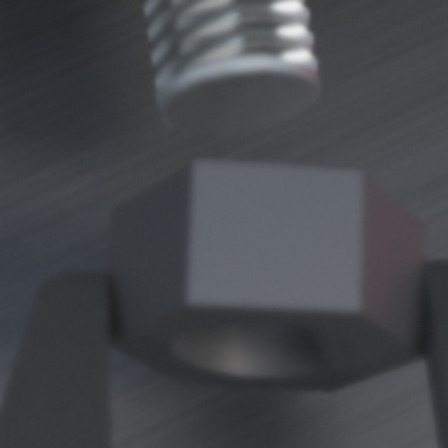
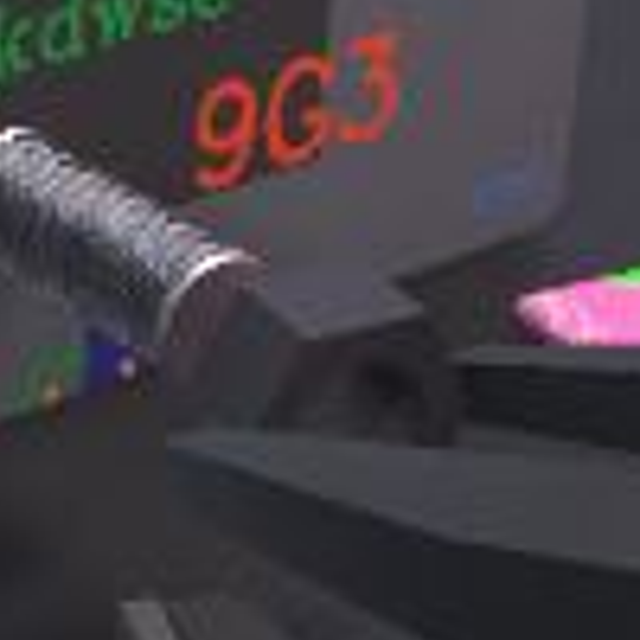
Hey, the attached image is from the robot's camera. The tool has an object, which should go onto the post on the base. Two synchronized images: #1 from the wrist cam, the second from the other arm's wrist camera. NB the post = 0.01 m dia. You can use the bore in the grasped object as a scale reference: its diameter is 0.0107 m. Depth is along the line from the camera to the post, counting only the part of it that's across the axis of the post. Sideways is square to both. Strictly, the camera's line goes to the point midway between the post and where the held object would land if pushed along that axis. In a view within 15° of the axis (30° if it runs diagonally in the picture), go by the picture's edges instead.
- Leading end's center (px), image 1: [269, 213]
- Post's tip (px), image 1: [240, 103]
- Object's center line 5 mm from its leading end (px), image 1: [266, 293]
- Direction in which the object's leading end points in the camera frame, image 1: [0.04, -0.96, 0.29]
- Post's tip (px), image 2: [217, 320]
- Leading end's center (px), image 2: [288, 376]
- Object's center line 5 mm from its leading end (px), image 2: [327, 410]
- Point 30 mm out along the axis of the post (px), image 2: [533, 514]
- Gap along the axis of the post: 6 mm
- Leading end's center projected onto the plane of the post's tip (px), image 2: [224, 336]
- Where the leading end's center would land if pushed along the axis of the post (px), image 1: [252, 112]
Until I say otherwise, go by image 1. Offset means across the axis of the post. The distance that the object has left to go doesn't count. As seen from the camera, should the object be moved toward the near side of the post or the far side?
near
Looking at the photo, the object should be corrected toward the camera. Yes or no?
Yes
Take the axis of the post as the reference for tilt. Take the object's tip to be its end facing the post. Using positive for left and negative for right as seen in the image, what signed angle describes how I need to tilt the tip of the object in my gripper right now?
10°
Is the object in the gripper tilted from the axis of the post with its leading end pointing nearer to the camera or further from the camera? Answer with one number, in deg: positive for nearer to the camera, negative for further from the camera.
-1
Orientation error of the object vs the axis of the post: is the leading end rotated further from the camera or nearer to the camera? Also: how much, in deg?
1 degree further
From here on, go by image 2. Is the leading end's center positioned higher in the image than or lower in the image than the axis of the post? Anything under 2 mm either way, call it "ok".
ok
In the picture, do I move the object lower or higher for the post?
Move it higher in the picture.
